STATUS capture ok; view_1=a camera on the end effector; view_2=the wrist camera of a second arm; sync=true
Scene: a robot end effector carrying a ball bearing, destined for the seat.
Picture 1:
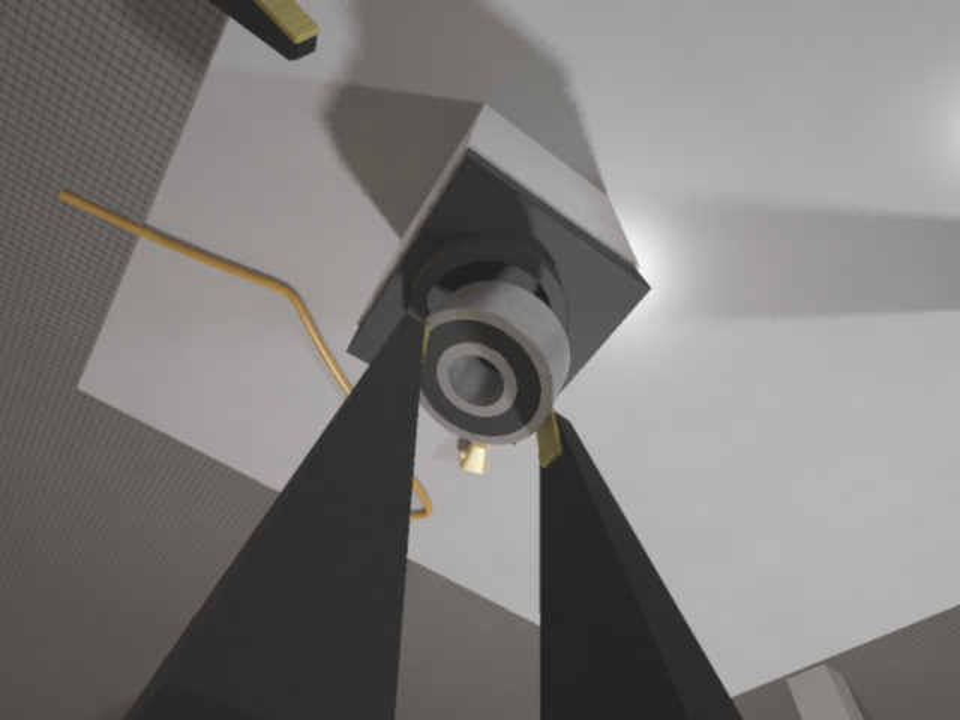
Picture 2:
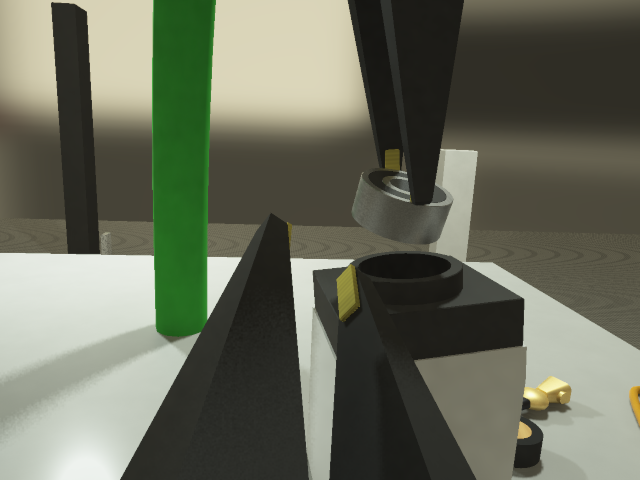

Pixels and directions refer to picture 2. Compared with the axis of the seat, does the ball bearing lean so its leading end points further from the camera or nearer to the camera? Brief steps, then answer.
If it were straight, the ball bearing would be seen about 79° from end-on
It's seen about 68° from end-on
Its back end leans 79 - 68 = 11° nearer to the camera, so its leading end points further from the camera
=> further
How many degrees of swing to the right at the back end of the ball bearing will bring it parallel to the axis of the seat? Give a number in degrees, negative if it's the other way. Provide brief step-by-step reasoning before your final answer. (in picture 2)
Leading end at x=395, y=222
20 mm back along its center line: x=407, y=186
If it were straight, that would be at x=394, y=182
The difference has a component of 12.5 px to the right
At about 2.04 px/mm, that's 12.5 / 2.04 = 6.1 mm
Its back end leans asin(6.1 / 20) = 18° that way, so its leading end points to the left
=> -18
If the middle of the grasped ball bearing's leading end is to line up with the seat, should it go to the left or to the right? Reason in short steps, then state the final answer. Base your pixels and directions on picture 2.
Leading end at x=395, y=222, seat at x=403, y=265
Gap along the axis ≈ 22.6 mm
Pushed straight in, it lands at x=396, y=264
Its miss has a component of 6.9 px to the left
Scale that way ≈ 1.95 px/mm
Offset = 6.9 / 1.95 = 3.5 mm
=> right
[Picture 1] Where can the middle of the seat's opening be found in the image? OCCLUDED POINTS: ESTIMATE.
x=487, y=324
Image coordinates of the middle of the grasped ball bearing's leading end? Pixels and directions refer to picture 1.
x=498, y=349
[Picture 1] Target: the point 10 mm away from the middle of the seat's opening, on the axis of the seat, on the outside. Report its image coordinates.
x=487, y=336
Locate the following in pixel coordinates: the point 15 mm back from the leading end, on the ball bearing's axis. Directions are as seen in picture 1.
x=482, y=372
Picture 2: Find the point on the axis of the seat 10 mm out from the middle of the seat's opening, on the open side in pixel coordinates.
x=403, y=246
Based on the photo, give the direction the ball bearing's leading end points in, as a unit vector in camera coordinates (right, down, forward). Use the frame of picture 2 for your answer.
[-0.21, 0.87, 0.45]
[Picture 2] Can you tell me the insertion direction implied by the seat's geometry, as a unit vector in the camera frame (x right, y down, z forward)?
[0.07, 0.97, 0.23]
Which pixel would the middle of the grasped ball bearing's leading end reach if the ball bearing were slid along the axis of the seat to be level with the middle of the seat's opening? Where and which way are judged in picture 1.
x=497, y=320
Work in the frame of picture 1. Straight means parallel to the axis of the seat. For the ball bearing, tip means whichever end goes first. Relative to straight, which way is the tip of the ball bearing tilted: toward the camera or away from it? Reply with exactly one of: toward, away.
toward
